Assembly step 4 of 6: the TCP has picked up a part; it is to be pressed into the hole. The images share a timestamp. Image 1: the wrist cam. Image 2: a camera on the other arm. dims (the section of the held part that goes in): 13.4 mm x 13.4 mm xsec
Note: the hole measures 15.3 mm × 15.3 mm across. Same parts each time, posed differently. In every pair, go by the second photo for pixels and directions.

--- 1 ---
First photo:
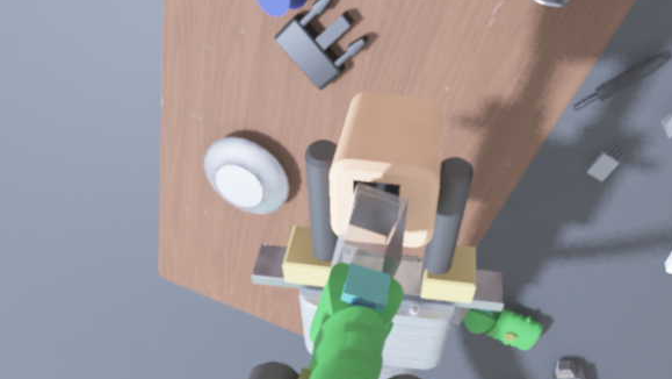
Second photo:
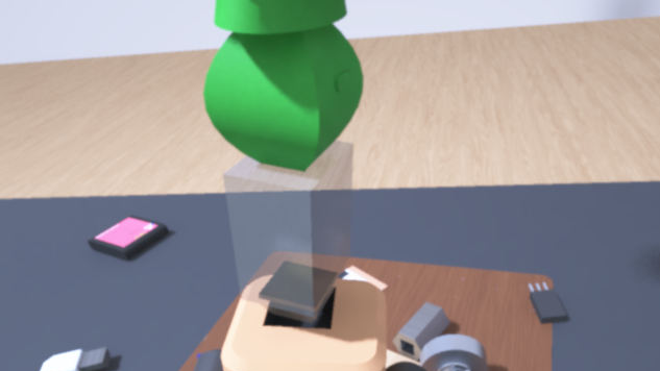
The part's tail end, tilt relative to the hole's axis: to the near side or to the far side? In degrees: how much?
0°

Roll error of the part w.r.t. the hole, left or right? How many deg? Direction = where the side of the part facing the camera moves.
Left, 16°

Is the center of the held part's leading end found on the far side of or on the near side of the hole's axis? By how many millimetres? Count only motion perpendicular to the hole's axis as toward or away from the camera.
Near side, 0.3 mm

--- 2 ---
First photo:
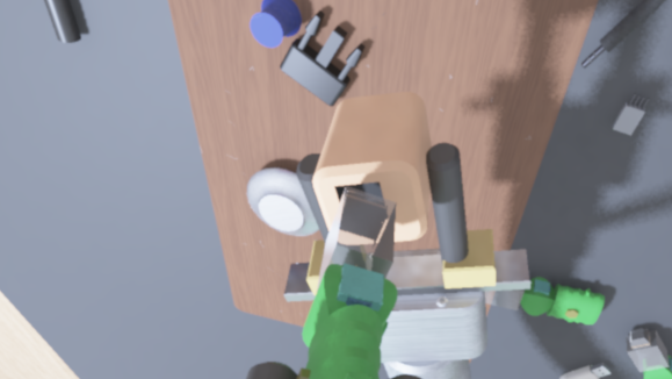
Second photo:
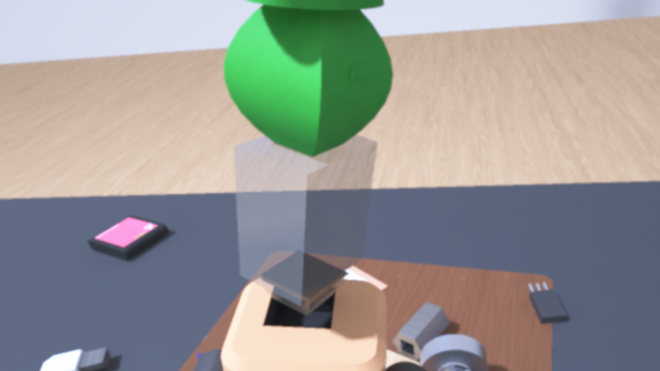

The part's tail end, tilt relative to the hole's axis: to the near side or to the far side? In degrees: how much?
Far side, 1°

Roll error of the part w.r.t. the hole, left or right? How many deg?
Left, 31°

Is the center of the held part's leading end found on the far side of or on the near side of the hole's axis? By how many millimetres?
Far side, 0.2 mm

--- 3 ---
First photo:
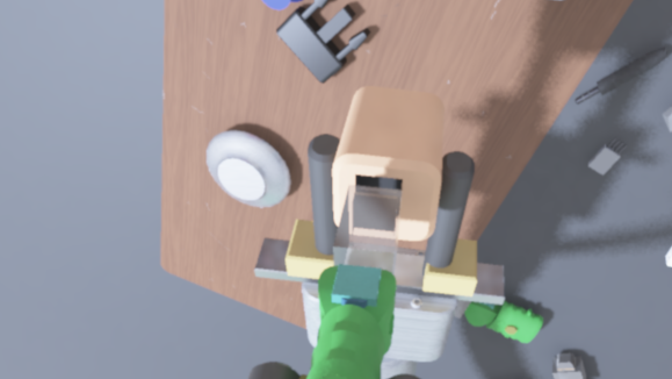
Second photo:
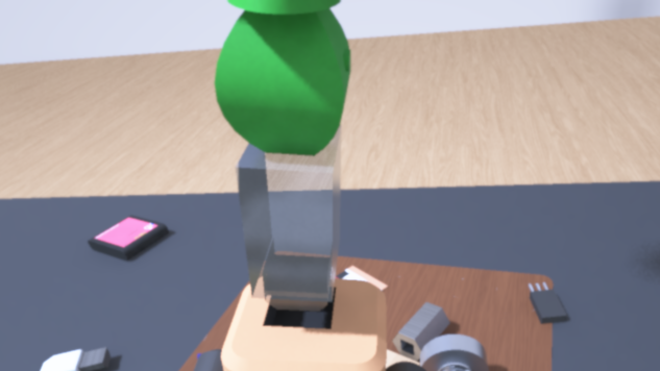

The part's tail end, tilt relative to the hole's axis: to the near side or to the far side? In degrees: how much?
0°

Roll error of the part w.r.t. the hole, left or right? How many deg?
0°

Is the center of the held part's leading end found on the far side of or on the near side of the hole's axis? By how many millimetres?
0.0 mm

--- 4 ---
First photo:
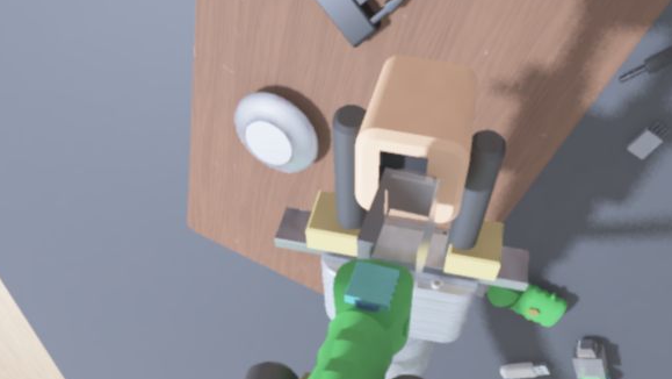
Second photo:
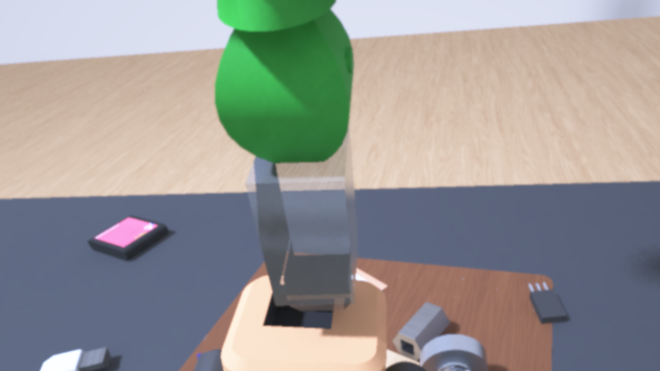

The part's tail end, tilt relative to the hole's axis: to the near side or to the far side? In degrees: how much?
Near side, 4°

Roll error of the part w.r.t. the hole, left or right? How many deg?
Right, 1°

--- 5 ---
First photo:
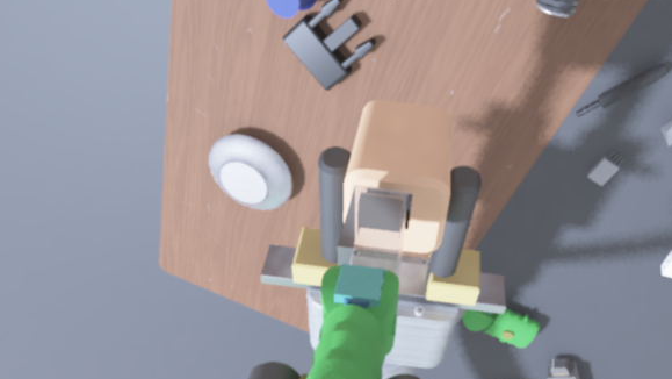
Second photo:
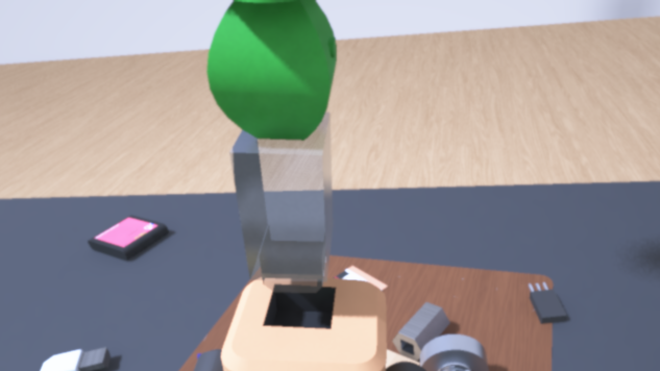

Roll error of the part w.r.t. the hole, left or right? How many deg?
Right, 1°

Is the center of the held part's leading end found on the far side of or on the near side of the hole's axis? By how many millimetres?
Far side, 5.9 mm

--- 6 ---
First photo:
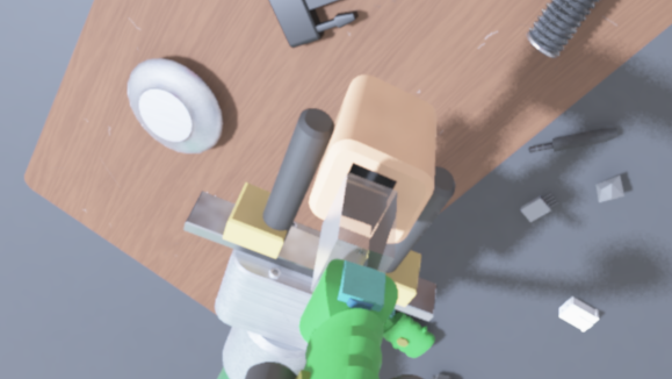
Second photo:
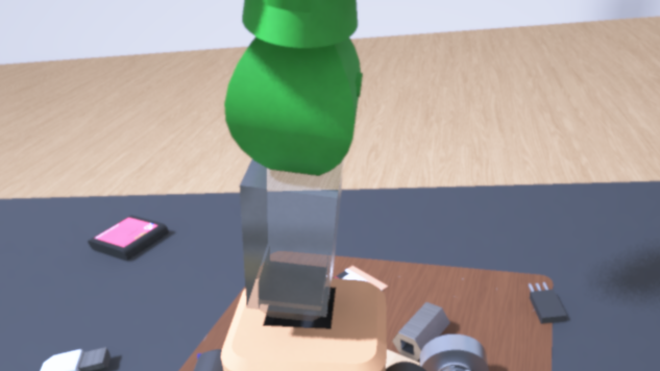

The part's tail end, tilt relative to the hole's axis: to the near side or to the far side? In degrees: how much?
Near side, 3°

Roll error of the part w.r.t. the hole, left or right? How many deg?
0°

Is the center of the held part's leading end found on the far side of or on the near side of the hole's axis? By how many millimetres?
Near side, 0.4 mm
